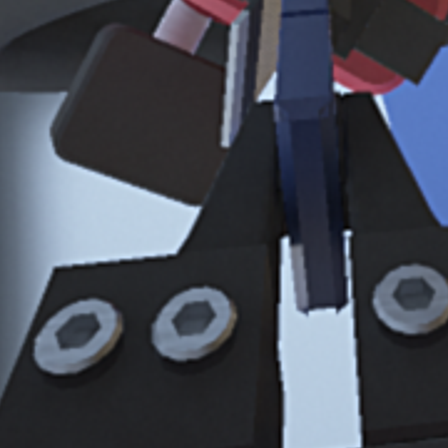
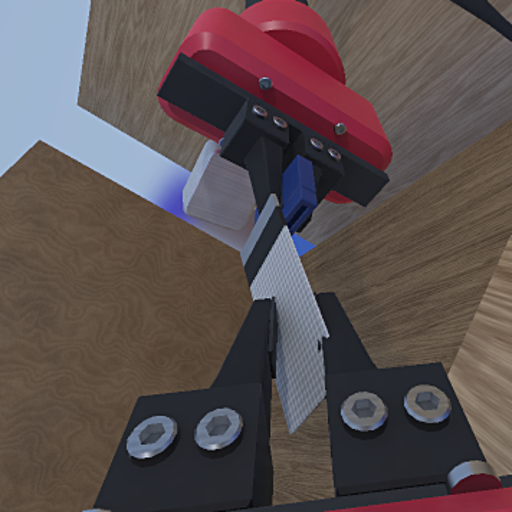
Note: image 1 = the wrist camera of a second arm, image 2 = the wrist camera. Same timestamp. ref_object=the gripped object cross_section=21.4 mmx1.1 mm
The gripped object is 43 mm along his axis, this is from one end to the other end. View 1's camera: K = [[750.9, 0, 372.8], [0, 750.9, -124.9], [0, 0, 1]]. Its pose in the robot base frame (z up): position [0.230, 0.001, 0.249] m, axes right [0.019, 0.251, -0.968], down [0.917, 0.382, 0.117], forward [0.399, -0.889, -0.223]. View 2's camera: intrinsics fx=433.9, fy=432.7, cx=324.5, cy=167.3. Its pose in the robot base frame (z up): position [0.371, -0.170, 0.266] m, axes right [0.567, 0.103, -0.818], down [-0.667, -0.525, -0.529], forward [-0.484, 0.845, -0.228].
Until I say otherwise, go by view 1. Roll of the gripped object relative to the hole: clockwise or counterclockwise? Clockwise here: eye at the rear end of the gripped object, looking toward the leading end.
counterclockwise

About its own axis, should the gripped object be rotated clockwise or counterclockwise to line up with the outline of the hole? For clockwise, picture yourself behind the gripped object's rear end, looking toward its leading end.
clockwise

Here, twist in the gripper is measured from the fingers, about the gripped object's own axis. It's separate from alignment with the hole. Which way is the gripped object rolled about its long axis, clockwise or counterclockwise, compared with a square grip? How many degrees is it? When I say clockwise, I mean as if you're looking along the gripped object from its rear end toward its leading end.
29° clockwise

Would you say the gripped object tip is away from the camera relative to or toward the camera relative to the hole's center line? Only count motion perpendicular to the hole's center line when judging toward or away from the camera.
away

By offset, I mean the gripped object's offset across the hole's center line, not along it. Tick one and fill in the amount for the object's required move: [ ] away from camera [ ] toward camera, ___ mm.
Toward camera, 9.4 mm

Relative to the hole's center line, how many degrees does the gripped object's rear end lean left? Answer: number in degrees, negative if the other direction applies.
-18

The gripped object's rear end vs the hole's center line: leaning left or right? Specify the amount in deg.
18° right

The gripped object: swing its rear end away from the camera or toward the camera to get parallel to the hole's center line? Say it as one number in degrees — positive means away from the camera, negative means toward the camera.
+3

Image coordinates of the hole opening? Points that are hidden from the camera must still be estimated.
x=312, y=81

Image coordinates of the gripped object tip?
x=229, y=87

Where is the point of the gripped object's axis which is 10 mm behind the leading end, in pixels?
x=256, y=51

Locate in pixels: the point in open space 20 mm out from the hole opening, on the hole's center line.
x=312, y=8

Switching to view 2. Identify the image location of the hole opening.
x=283, y=233

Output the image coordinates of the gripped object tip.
x=256, y=225

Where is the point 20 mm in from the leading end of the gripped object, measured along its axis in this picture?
x=279, y=295

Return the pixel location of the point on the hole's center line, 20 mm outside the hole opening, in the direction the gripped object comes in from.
x=284, y=287

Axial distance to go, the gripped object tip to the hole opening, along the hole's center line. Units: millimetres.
11.9 mm

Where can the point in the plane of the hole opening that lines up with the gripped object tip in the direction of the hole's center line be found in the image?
x=258, y=196

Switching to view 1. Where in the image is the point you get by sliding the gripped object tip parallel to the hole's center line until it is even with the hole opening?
x=220, y=139

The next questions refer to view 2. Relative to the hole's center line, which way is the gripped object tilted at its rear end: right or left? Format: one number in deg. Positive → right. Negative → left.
+16
